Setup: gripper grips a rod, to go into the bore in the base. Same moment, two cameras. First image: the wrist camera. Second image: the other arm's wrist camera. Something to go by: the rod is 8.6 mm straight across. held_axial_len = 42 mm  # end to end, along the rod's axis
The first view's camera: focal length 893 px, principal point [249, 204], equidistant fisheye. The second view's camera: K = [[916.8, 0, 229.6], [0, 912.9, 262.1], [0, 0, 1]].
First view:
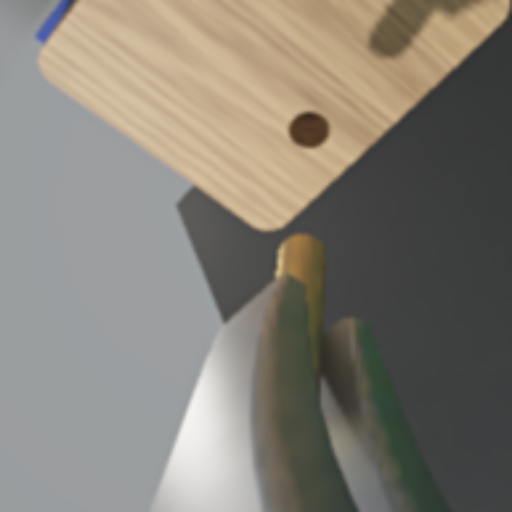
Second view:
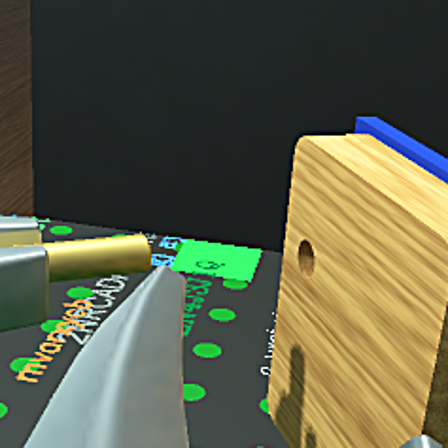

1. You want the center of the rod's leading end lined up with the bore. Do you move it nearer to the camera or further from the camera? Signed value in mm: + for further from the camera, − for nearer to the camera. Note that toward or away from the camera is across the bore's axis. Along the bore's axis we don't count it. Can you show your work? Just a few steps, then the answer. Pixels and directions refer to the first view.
The first view: tip at [303, 251], bore at [309, 130]
The second view: tip at [146, 253], bore at [306, 259]
Let g be the gap along the axis, d the offset away from the first view's camera, and s the offset to the right in the first view
s ≈ -1.8 mm
In the first view it looks 22.5 mm out along the axis: 0.49 g + 0.87 d + 0.01 s = 22.5
In the second view it looks 35.2 mm out along the axis: 0.91 g + 0.12 d + 0.4 s = 35.2
Solving: g = 39.0 mm, d = 3.9 mm
Final answer: -3.9

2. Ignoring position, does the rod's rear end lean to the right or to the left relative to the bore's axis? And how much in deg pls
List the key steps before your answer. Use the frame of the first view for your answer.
Tip at [303, 251]
10 mm back along its center line: [300, 284]
If it were straight, that would be at [303, 286]
The difference has a component of 2.7 px to the left
At about 5.66 px/mm, that's 2.7 / 5.66 = 0.5 mm
Its rear end leans asin(0.5 / 10) = 3° that way, so its tip points to the right
Final answer: left, 3 degrees

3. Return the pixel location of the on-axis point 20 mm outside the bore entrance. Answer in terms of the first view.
[310, 178]

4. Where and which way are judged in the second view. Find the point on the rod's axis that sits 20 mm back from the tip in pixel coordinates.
[57, 262]

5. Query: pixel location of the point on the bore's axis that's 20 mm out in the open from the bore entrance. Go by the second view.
[227, 265]

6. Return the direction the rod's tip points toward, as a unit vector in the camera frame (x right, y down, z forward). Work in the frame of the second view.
[0.91, -0.10, 0.39]

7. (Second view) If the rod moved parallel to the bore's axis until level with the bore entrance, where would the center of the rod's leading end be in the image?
[305, 241]

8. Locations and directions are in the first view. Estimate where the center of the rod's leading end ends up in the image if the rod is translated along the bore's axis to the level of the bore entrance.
[301, 145]
